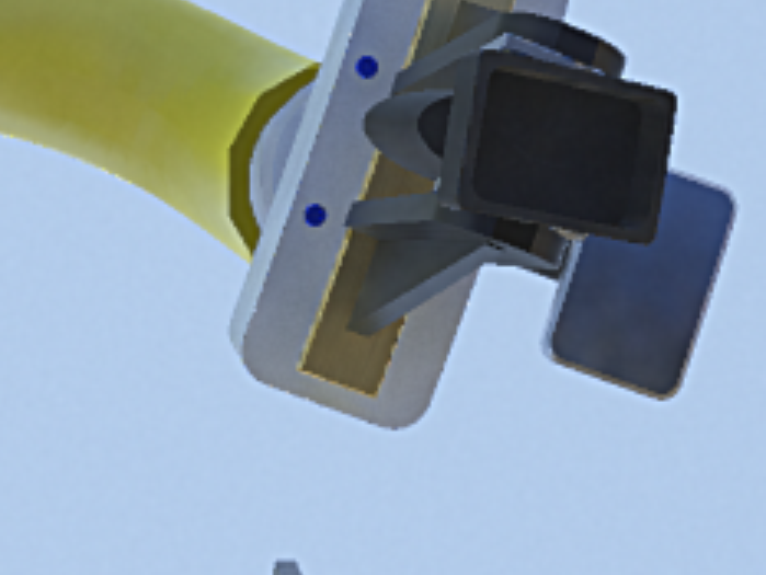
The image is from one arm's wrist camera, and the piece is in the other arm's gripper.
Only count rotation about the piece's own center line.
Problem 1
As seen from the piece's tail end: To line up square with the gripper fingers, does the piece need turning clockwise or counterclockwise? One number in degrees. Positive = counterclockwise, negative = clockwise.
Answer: 11
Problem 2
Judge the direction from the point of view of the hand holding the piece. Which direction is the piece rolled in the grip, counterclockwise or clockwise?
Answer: Clockwise
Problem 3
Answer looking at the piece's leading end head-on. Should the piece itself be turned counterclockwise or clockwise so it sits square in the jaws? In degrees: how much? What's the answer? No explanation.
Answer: Clockwise, 11 deg
